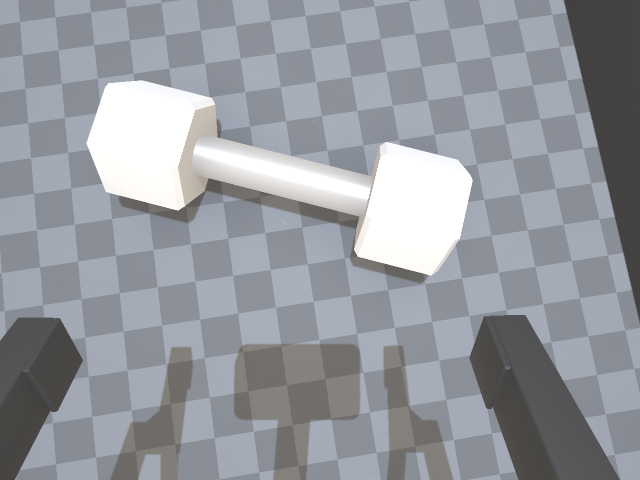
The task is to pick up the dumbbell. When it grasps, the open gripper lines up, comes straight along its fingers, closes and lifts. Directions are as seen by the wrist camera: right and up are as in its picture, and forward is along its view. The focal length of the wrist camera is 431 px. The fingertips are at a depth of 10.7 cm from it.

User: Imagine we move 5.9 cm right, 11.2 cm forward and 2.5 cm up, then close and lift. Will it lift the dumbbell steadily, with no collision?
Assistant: No

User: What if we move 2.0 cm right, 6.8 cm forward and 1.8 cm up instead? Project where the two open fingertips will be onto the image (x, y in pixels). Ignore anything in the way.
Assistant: [218, 255] and [464, 254]

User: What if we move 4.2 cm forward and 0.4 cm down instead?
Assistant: [142, 324] and [432, 322]

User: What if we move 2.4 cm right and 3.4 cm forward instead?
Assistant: [207, 315] and [513, 314]

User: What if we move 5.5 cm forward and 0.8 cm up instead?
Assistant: [157, 283] and [423, 282]
